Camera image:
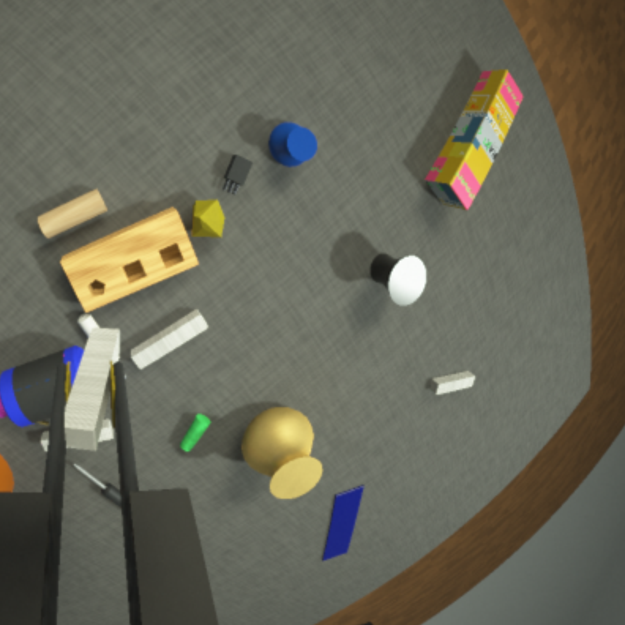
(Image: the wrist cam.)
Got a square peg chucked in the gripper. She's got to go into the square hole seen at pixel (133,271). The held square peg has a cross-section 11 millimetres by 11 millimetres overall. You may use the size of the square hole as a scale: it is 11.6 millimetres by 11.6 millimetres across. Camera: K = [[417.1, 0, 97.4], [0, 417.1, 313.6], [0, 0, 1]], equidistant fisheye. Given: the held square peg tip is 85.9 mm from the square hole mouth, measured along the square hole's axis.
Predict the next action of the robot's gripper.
Tilt the square peg's back end 10° to the right and 11° nearer to the camera, pivoting on its tip. Twist it 24° anticlockwise, as seen from its back end. Move the square peg 16.2 mm to the right and 3.6 mm nearer to the camera. Then push it straight in.

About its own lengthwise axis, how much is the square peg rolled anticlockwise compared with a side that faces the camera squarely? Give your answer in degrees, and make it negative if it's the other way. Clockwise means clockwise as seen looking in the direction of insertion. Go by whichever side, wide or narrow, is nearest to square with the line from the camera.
14
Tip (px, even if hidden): x=106, y=338
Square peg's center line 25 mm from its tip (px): x=95, y=378
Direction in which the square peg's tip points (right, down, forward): [0.18, -0.54, 0.82]
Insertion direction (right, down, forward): [0.03, -0.36, 0.93]
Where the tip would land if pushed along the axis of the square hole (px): x=107, y=279
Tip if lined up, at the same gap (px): x=145, y=327
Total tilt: 15°
